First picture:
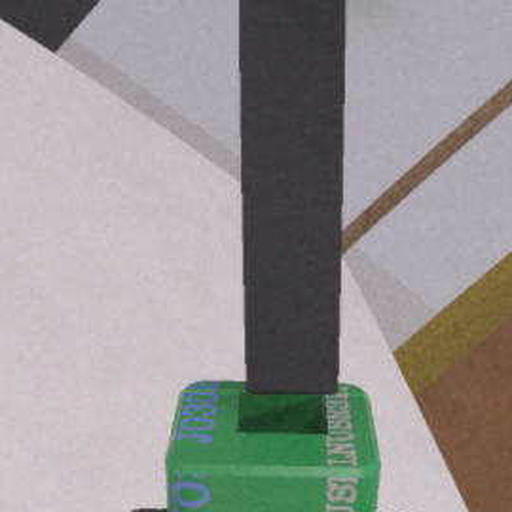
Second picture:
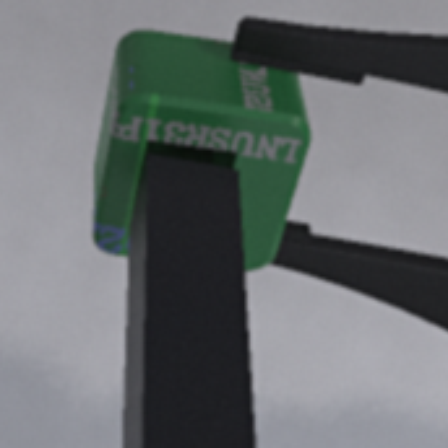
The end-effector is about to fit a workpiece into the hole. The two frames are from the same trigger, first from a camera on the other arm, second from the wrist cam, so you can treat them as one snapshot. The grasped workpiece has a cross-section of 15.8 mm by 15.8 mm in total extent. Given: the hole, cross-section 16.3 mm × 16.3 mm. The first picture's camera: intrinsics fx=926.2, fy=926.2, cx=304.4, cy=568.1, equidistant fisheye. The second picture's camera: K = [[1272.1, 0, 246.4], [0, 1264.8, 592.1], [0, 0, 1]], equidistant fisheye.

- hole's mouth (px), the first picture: [282, 412]
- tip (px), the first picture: [293, 378]
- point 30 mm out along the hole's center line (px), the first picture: [286, 254]
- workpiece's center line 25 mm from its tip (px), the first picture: [293, 243]
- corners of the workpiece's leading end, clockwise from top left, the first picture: [256, 363], [332, 363], [333, 394], [251, 394]
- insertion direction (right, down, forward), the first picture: [-0.04, 0.80, 0.60]
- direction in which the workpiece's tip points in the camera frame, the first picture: [-0.01, 0.82, 0.58]
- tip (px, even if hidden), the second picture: [183, 194]
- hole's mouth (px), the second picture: [184, 182]
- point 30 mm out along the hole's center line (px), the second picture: [191, 287]
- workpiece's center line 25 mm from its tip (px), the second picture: [184, 287]
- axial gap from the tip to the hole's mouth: 6.5 mm
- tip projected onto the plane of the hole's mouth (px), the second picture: [181, 173]
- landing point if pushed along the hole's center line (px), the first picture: [292, 410]

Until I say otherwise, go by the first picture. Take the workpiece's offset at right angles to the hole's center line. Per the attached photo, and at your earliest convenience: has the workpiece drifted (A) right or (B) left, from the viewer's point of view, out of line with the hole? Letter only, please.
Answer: A

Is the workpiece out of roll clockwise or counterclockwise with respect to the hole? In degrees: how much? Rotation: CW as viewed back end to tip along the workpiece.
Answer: 2 deg clockwise

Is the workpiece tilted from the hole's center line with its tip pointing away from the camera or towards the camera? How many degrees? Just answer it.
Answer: 1 deg towards

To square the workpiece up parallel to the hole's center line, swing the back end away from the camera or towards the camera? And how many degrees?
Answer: 1 deg towards

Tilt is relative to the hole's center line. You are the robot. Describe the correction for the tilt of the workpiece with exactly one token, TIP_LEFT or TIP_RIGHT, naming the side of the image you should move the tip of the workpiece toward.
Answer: TIP_LEFT

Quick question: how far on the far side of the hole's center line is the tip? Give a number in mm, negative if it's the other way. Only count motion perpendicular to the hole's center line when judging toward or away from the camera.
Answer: 0.8

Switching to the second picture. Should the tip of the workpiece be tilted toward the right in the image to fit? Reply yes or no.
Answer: no
